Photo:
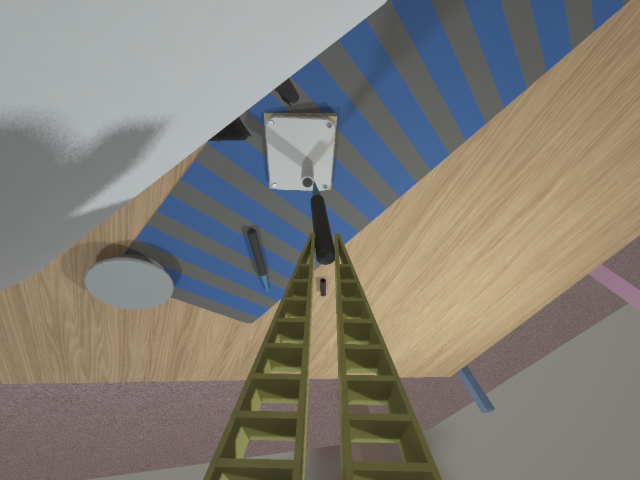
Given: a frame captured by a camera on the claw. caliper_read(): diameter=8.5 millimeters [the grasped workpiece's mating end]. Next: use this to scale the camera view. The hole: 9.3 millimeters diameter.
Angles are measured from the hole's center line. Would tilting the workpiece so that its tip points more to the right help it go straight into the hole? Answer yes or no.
yes
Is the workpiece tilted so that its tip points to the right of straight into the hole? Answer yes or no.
no
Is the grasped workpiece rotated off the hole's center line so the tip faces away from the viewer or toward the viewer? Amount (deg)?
away, 5°
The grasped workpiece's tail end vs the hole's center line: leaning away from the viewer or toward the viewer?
toward
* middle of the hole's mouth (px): x=307, y=182
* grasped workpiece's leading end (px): x=314, y=182
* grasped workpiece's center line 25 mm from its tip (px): x=316, y=194
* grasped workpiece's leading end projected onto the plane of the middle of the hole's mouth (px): x=314, y=182
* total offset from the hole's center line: 5.9 mm
